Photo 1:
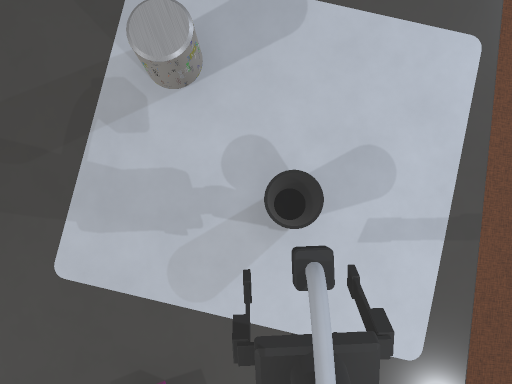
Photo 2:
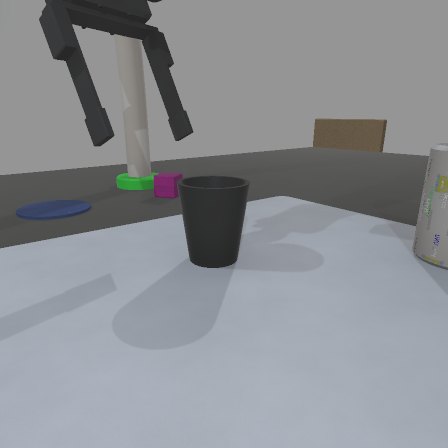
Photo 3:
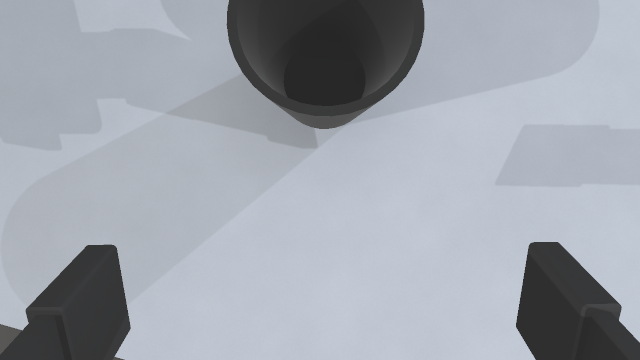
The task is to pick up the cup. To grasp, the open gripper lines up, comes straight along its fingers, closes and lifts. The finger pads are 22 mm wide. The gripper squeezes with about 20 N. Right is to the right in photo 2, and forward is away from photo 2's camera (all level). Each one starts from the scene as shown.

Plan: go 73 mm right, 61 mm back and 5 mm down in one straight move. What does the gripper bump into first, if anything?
Nothing

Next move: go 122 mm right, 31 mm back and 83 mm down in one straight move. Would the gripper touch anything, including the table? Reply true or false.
true

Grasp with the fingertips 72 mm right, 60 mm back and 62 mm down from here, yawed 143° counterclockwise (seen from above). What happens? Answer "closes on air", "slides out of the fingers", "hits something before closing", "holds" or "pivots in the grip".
holds
